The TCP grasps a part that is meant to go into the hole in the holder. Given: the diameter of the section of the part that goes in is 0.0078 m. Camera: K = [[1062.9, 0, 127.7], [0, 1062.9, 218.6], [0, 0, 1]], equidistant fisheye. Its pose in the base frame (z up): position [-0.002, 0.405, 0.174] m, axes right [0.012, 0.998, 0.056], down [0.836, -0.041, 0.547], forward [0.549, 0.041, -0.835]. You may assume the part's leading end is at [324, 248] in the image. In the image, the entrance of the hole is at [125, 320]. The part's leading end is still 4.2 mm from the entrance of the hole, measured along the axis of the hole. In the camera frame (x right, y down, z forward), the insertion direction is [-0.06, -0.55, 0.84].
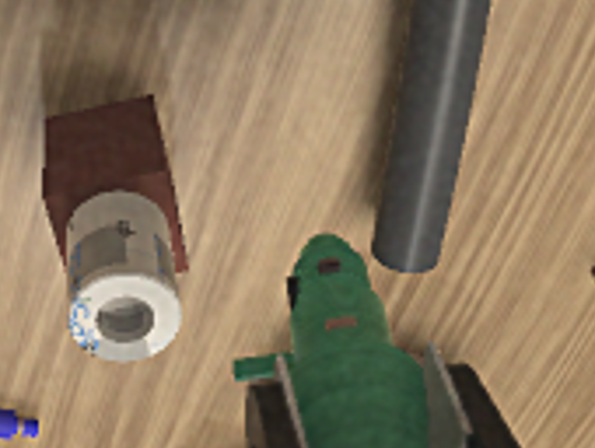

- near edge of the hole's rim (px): [118, 297]
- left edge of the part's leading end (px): [305, 251]
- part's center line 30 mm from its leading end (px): [350, 394]
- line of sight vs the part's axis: 36.1 degrees
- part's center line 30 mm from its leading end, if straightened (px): [374, 391]
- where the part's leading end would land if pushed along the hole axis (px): [318, 231]
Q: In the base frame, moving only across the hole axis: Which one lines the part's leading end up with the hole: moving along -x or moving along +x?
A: +x
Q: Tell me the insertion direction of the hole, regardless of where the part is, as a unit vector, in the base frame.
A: [0.00, 0.00, -1.00]
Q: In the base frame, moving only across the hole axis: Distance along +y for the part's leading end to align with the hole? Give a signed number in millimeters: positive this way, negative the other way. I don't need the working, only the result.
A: -28
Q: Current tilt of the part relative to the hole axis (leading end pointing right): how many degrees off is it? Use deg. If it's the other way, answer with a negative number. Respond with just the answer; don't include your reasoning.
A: 5.5
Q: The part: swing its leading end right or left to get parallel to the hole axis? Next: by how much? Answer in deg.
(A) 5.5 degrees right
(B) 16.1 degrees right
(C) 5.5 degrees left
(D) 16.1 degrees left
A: C
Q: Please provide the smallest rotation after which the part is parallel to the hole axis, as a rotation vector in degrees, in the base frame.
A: [-6, -1, 0]
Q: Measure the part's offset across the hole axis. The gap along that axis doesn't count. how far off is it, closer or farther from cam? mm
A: closer, 8 mm
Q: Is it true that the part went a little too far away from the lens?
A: No
